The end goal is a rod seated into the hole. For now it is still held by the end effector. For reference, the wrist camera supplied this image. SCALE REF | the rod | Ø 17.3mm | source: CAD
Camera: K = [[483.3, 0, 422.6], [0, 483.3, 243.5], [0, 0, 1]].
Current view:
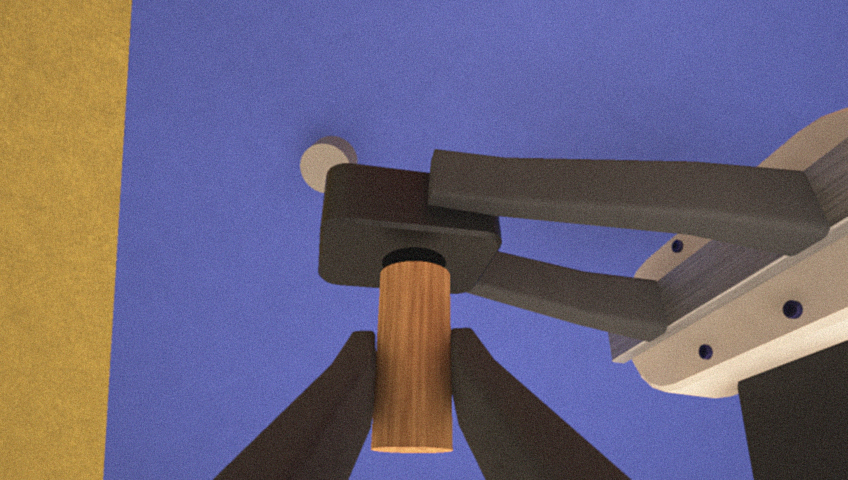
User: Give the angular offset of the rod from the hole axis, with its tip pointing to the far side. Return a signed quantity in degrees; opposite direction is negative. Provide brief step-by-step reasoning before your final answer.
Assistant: If it were straight, the rod would be seen about 62° from end-on
It's seen about 67° from end-on
Its back end leans 67 - 62 = 5° to the far side, so its tip points to the near side
Final answer: -5
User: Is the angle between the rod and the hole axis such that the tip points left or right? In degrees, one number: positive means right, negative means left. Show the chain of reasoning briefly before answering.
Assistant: Tip at [415, 275]
30 mm back along its center line: [412, 401]
If it were straight, that would be at [416, 398]
The difference has a component of 3.3 px left
At about 4.59 px/mm, that's 3.3 / 4.59 = 0.7 mm
Its back end leans asin(0.7 / 30) = 1° that way, so its tip points right
Final answer: 1
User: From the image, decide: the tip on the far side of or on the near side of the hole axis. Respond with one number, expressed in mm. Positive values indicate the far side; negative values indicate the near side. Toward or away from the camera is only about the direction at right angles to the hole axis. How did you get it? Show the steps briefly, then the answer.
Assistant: Tip at [415, 275], hole at [413, 263]
Gap along the axis ≈ 9.0 mm
Pushed straight in, it lands at [414, 245]
Its miss has a component of 18.6 px to the near side
Scale that way ≈ 1.91 px/mm
Offset = 18.6 / 1.91 = 9.7 mm
Final answer: -9.7
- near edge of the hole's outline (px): [413, 247]
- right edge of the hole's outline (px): [445, 263]
